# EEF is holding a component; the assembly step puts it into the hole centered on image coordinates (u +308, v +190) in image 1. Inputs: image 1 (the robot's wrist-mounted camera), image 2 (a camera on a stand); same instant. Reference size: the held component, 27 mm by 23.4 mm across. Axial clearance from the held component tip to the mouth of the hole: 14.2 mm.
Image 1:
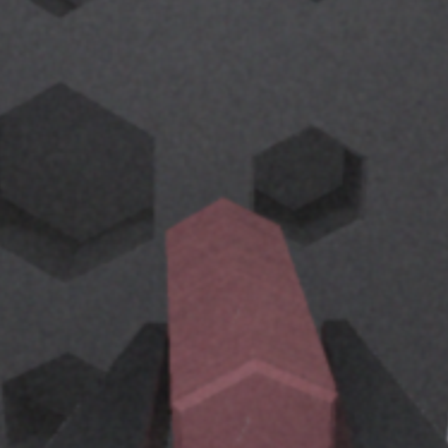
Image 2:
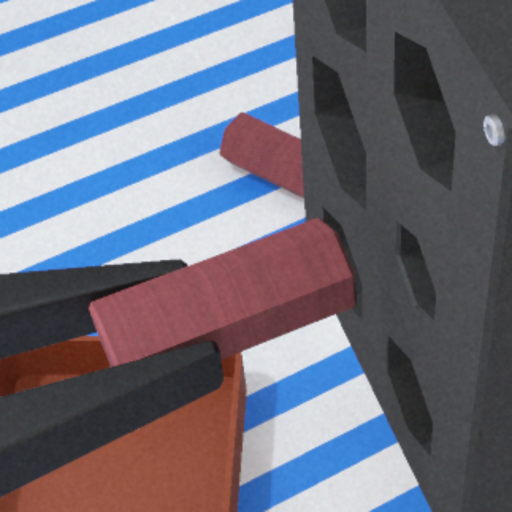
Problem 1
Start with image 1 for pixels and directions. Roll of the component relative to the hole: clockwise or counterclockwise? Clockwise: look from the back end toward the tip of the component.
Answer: Counterclockwise

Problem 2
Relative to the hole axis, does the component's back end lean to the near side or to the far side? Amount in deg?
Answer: 2° to the far side

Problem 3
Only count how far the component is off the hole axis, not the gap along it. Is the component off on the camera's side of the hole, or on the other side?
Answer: the other side

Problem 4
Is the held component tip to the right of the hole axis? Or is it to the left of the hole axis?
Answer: Left

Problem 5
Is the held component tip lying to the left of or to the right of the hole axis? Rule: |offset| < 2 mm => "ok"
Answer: Left
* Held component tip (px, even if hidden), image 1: (223, 255)
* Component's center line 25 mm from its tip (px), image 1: (232, 309)
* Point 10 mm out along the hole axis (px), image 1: (313, 204)
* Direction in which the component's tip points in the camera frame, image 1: [-0.05, -0.20, 0.98]
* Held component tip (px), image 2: (340, 260)
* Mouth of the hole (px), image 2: (415, 273)
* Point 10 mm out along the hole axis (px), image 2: (380, 285)
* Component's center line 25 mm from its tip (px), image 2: (256, 292)
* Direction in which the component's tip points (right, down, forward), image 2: [0.89, -0.37, 0.27]
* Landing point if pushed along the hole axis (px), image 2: (387, 245)
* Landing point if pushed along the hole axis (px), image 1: (222, 232)

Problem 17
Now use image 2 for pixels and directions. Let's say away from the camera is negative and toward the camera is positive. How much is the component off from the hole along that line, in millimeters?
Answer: -19.3 mm

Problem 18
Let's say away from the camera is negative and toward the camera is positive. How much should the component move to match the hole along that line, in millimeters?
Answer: +19.3 mm
